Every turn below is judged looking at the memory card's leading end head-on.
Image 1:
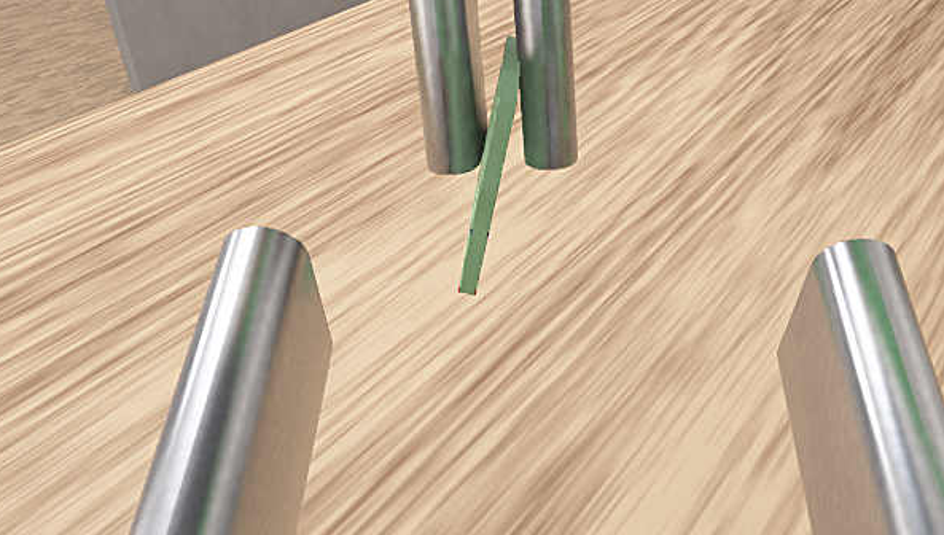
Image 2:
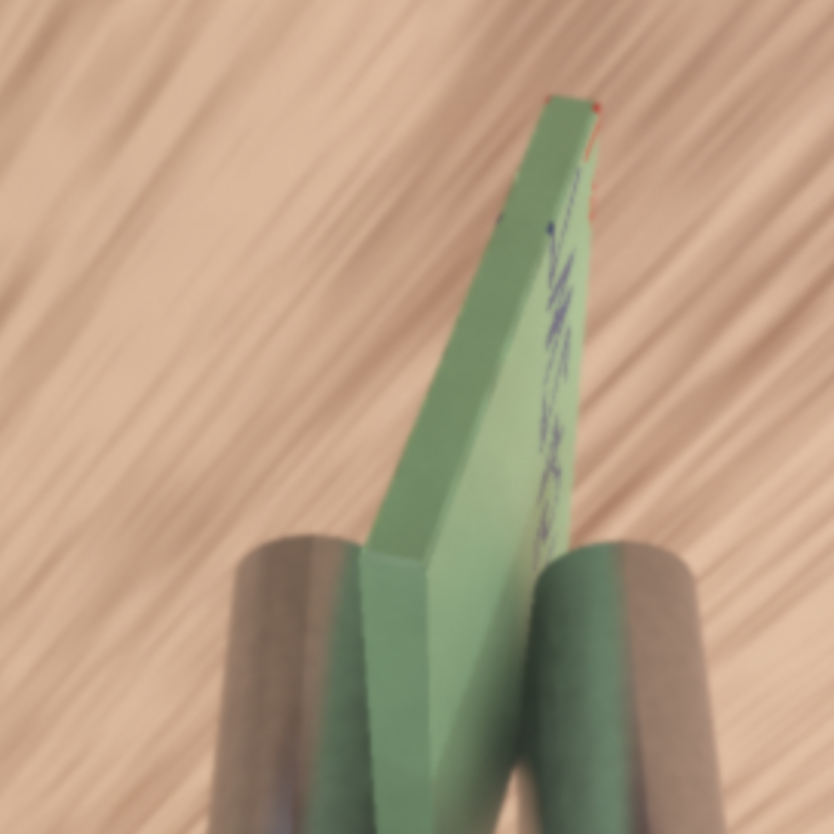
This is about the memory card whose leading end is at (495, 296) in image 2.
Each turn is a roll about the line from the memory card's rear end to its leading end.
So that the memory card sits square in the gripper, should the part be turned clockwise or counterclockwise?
counterclockwise
